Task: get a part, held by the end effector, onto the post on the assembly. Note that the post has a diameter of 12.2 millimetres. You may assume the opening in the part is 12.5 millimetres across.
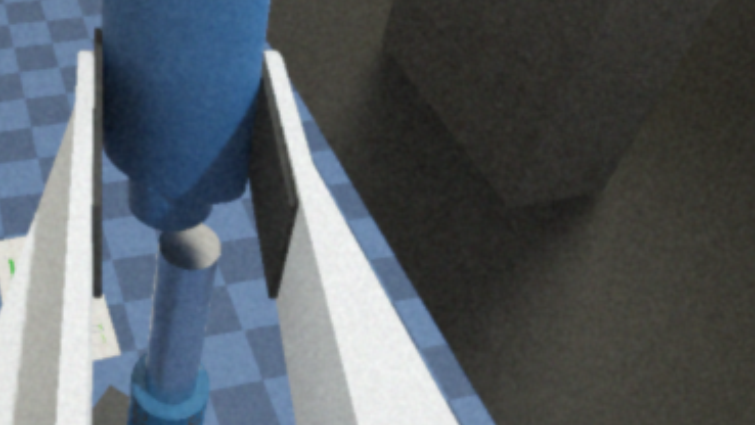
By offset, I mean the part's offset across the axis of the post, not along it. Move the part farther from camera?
No

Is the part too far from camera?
Yes

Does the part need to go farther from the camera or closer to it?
Closer to the camera, by 2.4 mm.

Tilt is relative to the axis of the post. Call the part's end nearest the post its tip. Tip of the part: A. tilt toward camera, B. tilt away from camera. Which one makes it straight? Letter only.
B

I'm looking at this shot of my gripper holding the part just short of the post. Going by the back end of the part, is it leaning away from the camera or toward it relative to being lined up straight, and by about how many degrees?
Away from the camera, 4°

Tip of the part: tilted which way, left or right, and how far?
2° to the right

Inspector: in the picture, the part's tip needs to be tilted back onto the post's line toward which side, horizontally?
Left

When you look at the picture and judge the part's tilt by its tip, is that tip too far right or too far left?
The tip is too far right.

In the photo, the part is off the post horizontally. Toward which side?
The left side

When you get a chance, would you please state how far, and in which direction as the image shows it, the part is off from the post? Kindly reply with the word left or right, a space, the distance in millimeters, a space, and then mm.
left 4.7 mm
